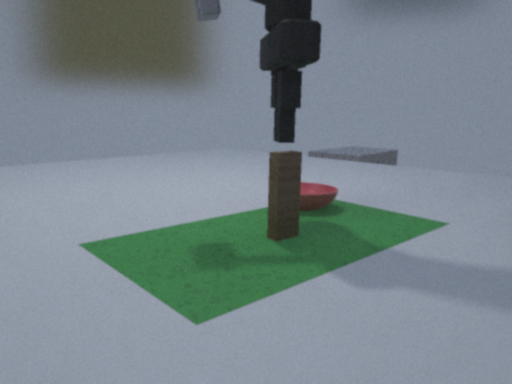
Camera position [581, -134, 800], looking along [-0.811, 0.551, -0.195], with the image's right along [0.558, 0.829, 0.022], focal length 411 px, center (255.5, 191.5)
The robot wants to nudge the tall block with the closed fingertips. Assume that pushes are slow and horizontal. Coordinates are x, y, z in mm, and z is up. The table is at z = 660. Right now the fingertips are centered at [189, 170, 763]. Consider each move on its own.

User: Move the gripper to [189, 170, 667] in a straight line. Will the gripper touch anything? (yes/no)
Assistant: yes

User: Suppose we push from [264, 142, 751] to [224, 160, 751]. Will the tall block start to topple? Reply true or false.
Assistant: true

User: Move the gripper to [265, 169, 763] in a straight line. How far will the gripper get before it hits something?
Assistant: All the way

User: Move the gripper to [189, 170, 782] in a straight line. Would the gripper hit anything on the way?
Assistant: No

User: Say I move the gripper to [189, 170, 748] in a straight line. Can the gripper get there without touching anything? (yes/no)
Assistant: yes
